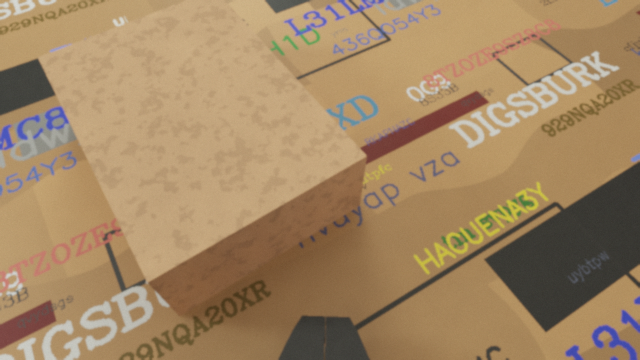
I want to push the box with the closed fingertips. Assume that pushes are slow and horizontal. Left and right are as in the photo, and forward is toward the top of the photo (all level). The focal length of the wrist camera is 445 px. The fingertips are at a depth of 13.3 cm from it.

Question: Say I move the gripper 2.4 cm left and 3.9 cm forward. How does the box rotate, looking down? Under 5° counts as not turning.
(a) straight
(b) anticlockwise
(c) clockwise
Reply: a

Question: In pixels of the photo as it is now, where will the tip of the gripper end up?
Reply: [255, 212]
